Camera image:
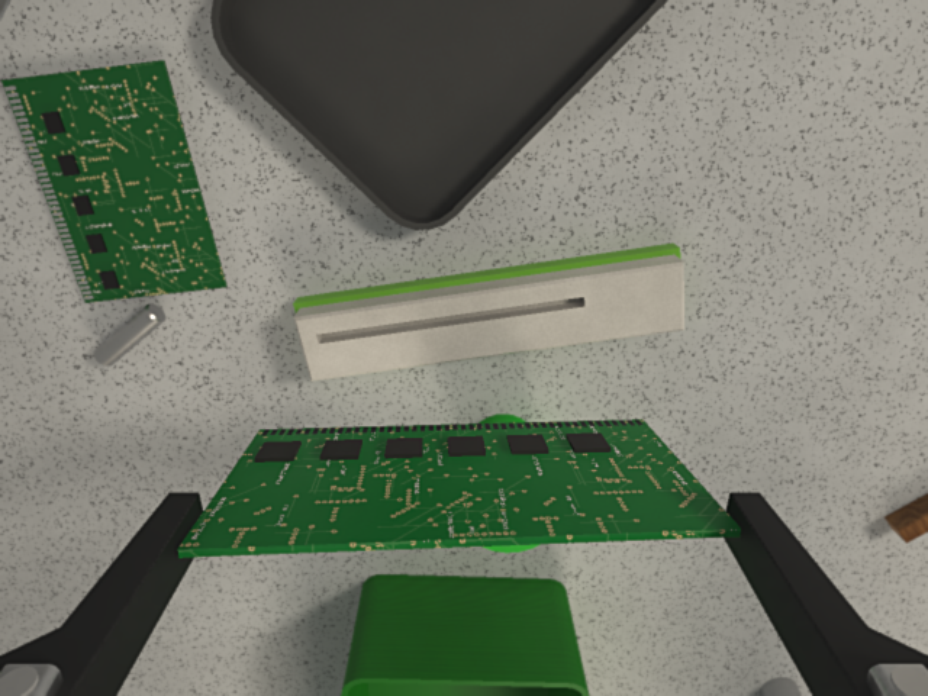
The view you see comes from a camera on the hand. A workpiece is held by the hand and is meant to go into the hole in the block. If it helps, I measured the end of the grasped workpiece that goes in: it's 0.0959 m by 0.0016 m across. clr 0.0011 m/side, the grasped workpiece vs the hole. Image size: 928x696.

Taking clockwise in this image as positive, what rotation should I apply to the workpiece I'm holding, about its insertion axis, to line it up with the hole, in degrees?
-8°
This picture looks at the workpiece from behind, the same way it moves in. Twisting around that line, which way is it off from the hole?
Clockwise.
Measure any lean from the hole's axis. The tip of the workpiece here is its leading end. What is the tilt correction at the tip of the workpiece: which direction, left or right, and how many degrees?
Right, 2°
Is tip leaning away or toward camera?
away
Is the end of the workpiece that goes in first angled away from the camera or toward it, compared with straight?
away
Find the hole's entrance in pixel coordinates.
(449, 320)
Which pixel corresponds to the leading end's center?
(454, 426)
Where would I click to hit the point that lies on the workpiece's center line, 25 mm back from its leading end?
(459, 474)
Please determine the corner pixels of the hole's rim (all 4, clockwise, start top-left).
(317, 334), (583, 297), (583, 306), (319, 343)
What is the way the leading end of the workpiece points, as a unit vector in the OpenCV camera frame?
[-0.06, -0.26, 0.96]
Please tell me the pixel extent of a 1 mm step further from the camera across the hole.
2.6
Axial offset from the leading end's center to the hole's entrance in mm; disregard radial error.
72.6 mm
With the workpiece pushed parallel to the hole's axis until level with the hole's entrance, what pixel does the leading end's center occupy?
(455, 323)
